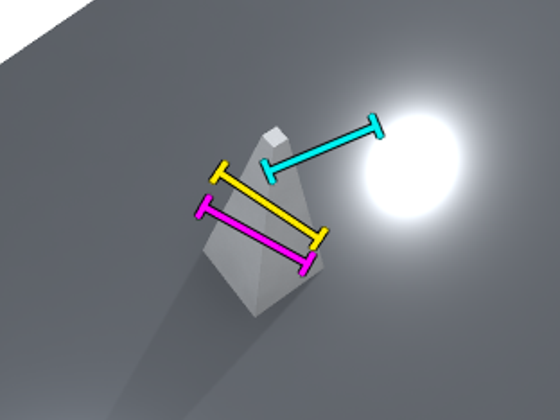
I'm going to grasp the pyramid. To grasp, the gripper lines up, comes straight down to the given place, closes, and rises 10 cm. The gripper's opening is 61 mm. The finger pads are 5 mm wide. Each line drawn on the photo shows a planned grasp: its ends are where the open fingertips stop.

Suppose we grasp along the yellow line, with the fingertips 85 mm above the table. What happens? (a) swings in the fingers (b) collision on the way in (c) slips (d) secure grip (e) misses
d
